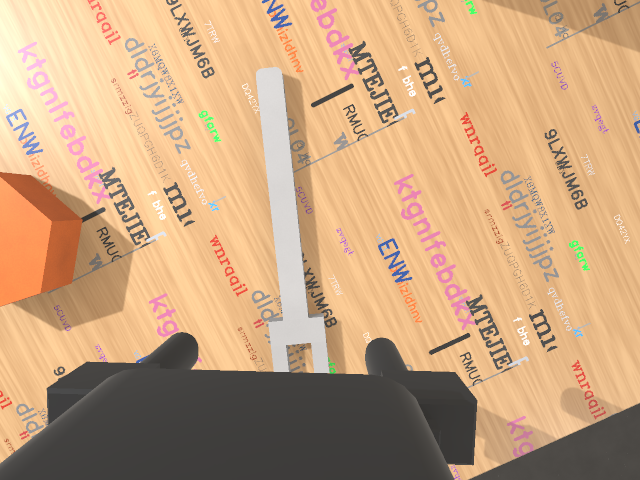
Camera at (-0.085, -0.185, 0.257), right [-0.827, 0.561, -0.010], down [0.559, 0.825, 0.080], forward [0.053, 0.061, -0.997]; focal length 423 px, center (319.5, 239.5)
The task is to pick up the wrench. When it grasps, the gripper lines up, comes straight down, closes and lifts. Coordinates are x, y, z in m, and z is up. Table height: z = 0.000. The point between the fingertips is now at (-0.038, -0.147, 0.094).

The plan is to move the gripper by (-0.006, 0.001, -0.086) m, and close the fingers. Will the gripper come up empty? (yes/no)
yes

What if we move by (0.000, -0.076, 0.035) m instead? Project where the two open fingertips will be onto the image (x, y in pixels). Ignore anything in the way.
(21, 188) and (237, 194)

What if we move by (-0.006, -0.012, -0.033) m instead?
(213, 299) and (353, 303)
